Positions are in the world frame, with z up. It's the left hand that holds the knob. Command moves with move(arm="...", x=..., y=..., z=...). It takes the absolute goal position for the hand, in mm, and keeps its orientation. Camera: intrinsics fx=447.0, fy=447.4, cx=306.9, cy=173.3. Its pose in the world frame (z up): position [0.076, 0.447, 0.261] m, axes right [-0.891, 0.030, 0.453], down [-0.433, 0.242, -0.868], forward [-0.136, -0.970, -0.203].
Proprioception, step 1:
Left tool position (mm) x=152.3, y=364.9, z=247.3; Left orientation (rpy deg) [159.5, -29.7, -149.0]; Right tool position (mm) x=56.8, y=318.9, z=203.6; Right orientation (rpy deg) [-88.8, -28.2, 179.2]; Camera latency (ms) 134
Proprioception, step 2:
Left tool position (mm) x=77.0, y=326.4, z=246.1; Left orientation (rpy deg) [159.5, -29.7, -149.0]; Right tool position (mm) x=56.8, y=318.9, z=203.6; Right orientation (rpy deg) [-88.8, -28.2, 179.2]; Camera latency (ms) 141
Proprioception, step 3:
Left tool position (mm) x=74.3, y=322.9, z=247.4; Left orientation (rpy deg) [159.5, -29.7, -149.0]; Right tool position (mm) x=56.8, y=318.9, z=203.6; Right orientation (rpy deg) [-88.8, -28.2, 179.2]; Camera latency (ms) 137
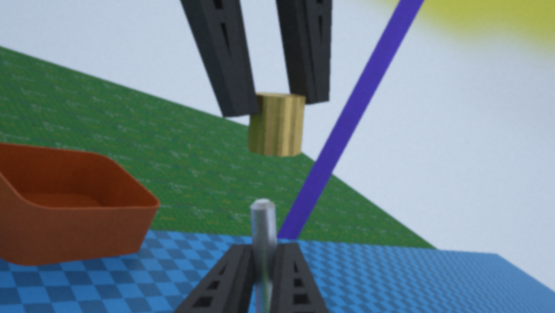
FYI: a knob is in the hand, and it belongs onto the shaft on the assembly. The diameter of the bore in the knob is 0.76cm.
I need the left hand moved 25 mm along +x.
move(arm="left", x=99.3, y=322.9, z=247.4)
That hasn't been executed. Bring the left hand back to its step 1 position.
move(arm="left", x=152.3, y=364.9, z=247.3)
